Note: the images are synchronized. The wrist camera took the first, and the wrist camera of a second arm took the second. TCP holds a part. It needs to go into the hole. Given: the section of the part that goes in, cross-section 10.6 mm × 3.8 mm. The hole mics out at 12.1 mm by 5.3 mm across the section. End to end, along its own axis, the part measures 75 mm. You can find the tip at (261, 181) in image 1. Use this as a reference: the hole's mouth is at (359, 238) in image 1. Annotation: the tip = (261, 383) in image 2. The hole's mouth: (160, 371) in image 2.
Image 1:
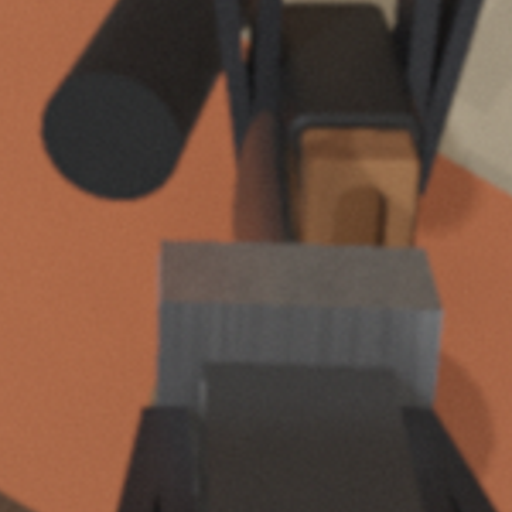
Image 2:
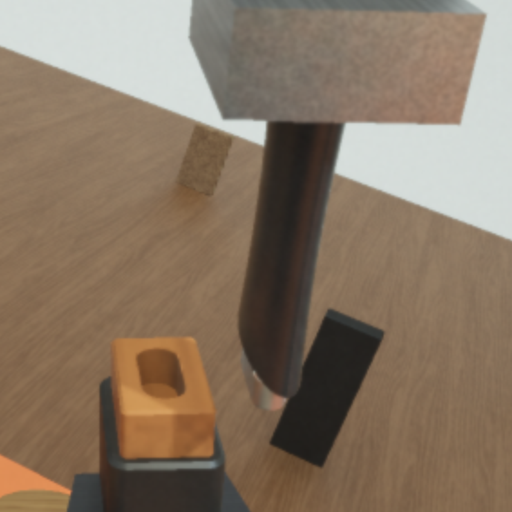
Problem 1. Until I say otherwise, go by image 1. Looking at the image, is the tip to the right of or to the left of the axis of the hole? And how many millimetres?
8 mm left
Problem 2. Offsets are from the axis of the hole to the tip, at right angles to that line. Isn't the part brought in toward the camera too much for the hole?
Yes
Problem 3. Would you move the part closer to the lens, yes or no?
No
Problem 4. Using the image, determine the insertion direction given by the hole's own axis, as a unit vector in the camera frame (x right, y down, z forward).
[0.00, -0.43, 0.90]
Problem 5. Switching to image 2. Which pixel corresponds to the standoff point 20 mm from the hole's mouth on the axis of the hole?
(166, 220)
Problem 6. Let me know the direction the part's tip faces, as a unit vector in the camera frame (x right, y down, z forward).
[-0.03, 0.87, 0.50]
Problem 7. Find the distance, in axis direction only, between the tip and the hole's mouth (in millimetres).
3
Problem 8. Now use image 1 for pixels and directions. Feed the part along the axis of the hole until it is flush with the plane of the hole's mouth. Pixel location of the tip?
(258, 165)
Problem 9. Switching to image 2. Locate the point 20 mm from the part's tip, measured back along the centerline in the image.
(286, 226)
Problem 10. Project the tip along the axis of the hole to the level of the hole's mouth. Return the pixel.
(259, 407)
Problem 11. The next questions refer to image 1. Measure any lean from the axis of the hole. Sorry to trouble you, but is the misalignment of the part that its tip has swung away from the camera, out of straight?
Yes
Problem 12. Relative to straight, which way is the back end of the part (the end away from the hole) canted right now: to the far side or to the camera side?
Camera side
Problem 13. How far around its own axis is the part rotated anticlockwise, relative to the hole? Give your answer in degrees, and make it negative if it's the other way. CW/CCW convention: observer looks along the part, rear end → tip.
-1
